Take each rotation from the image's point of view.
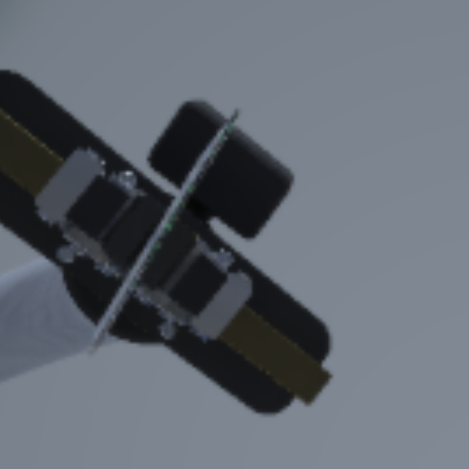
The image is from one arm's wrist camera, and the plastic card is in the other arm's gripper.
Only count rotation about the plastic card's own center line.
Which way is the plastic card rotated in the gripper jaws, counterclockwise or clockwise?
counterclockwise
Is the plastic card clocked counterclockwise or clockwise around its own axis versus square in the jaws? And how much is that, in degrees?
counterclockwise, 7°
